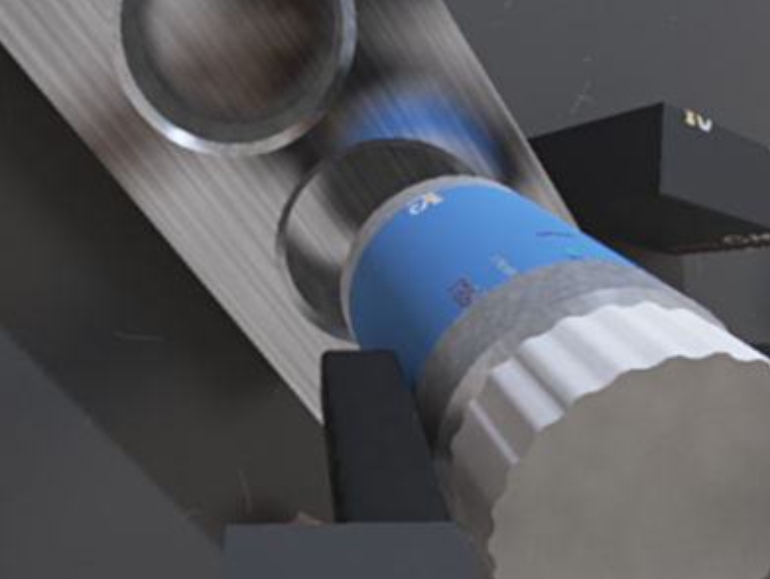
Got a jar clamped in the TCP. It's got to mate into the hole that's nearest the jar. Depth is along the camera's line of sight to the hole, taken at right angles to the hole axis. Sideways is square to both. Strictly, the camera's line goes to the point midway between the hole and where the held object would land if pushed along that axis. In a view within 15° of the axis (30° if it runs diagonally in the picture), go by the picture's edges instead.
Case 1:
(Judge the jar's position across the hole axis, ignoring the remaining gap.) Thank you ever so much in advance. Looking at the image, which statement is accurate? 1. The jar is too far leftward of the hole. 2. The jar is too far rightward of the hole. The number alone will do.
2
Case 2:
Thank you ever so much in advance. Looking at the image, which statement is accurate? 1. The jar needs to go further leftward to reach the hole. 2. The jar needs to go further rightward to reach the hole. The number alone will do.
1
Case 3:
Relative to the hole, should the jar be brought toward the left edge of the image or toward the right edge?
It should be brought toward the left edge.
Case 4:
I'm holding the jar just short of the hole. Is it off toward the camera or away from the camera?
It's off away from the camera.
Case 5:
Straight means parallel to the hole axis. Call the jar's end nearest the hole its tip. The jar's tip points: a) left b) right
a
